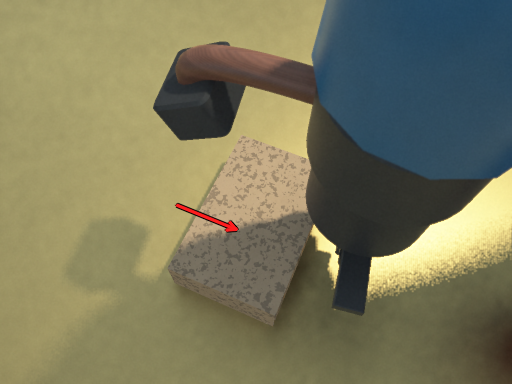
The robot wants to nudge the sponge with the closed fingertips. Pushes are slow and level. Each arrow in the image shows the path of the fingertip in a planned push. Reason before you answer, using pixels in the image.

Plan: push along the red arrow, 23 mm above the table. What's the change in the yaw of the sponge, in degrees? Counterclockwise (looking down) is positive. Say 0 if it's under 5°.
Center of mass: (256, 225)
Path: (177, 205) to (235, 229)
Looking along the push, its line passes 11 mm right of the center of mass.
Pushing on the right turns it counterclockwise.
Answer: 13
